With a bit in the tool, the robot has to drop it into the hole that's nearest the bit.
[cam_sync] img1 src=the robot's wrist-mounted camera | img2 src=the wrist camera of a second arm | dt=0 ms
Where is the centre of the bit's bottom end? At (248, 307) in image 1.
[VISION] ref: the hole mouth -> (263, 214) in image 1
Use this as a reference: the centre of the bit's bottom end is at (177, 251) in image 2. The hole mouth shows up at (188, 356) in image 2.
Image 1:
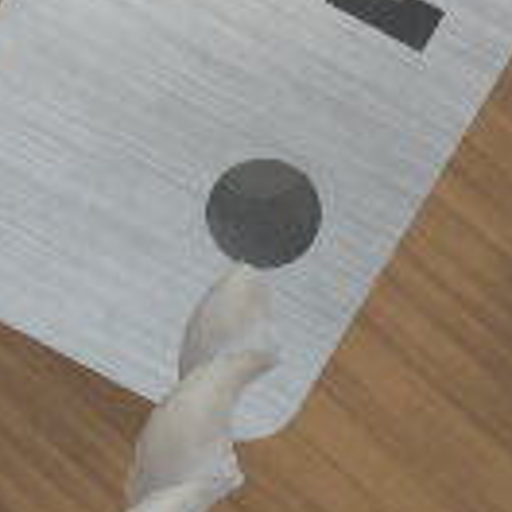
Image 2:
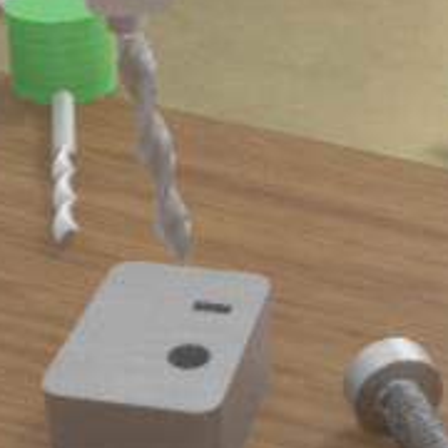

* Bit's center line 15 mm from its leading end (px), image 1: (209, 410)
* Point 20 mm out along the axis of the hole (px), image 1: (268, 290)
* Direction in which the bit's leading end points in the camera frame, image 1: [0.26, -0.37, 0.89]
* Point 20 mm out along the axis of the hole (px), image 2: (184, 266)
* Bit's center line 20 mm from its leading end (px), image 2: (157, 162)
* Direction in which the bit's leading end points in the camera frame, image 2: [0.10, 0.73, 0.67]
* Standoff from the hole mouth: 23.6 mm
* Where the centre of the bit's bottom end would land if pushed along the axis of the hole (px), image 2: (182, 357)
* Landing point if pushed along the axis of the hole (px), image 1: (245, 214)
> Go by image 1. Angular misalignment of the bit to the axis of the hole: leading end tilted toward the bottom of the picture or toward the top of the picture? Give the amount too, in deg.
8 deg up
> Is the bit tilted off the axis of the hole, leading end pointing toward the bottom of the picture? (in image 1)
No
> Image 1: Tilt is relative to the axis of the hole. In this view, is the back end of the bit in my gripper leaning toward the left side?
Yes
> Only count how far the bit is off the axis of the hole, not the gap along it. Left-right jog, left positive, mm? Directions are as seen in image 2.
-1.3 mm
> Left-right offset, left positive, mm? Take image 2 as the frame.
1.3 mm
